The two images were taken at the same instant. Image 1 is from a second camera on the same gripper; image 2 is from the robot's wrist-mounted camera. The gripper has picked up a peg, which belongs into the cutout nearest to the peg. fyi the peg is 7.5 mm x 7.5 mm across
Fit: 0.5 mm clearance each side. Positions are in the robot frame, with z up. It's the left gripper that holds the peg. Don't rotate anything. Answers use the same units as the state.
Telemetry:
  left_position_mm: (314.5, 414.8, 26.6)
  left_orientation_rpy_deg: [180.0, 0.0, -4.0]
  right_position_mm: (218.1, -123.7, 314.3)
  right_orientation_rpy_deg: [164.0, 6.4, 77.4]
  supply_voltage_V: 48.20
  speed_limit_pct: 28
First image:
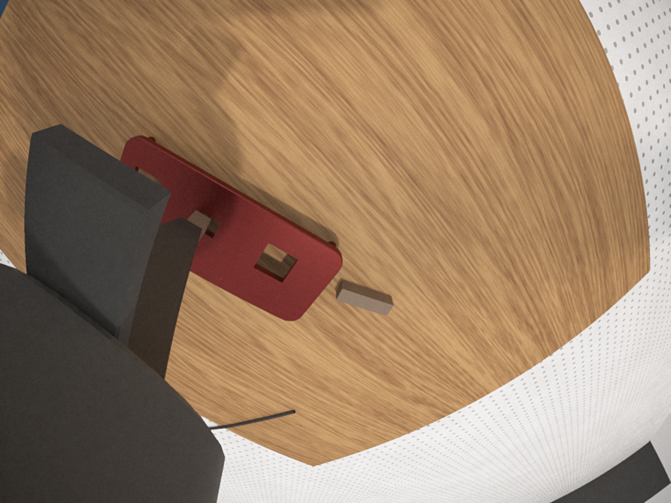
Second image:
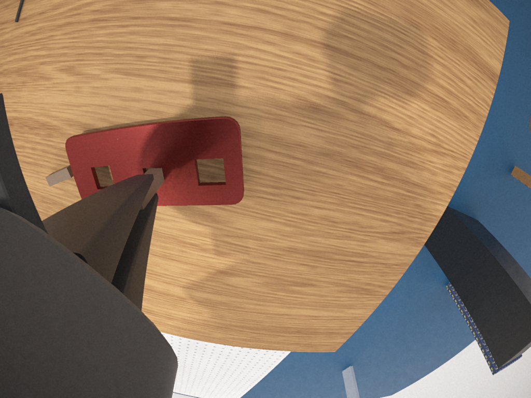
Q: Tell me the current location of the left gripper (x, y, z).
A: (314.5, 414.8, 26.6)
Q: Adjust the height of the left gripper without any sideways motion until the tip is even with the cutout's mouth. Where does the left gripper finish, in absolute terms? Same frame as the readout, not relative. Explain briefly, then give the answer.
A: Now at (314.5, 414.8, 26.6)
Move by (0.0, 0.0, -0.2)
x: 314.5 + 0.0 = 314.5
y: 414.8 + 0.0 = 414.8
z: 26.6 - 0.2 = 26.4
So: (314.5, 414.8, 26.4)
